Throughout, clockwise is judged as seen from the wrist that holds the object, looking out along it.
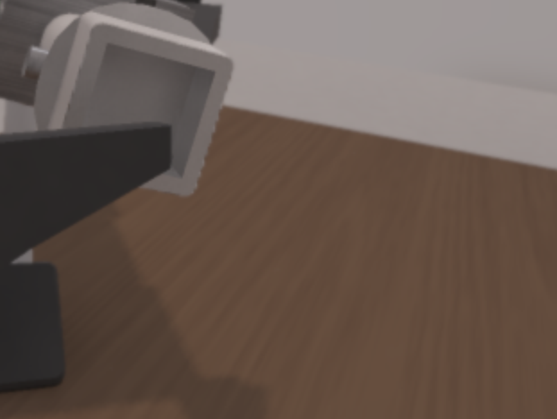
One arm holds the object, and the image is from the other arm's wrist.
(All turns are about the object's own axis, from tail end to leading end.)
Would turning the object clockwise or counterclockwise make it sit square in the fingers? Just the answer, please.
Clockwise
